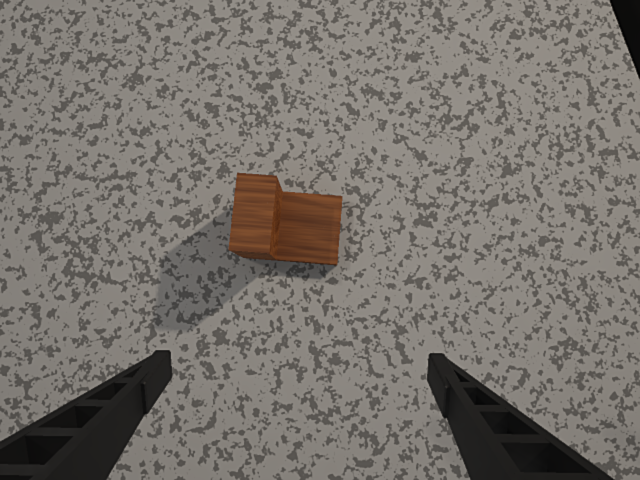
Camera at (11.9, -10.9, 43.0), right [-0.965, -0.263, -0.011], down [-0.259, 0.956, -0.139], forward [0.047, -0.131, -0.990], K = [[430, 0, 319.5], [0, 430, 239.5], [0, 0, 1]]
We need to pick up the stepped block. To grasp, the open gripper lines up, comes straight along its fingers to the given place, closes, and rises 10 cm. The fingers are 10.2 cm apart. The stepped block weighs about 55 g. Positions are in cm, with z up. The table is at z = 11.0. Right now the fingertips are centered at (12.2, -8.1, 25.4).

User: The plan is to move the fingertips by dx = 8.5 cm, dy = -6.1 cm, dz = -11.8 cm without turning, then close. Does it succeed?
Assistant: Yes

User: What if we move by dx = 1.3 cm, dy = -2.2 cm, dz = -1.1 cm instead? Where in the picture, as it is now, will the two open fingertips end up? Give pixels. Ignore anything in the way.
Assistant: (167, 301) and (403, 304)

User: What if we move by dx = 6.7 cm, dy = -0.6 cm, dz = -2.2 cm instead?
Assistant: (55, 303) and (276, 306)
